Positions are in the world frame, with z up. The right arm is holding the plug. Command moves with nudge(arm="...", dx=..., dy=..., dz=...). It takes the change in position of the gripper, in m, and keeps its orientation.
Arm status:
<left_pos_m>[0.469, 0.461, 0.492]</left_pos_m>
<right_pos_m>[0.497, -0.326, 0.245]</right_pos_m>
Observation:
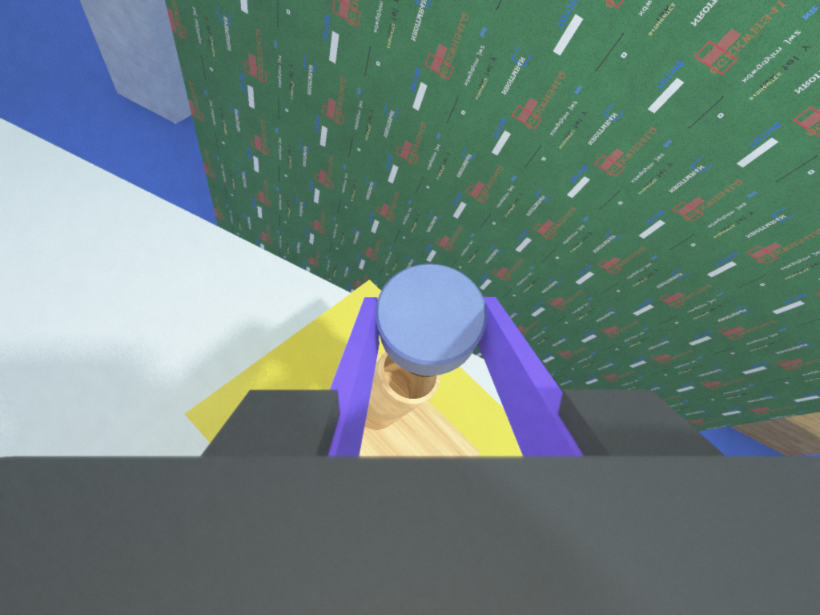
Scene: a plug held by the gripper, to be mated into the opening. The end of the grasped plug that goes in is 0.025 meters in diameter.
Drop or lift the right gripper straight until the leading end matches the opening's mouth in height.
nudge(arm="right", dx=0.000, dy=0.000, dz=-0.015)
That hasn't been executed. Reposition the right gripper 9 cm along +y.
nudge(arm="right", dx=0.000, dy=0.090, dz=0.000)
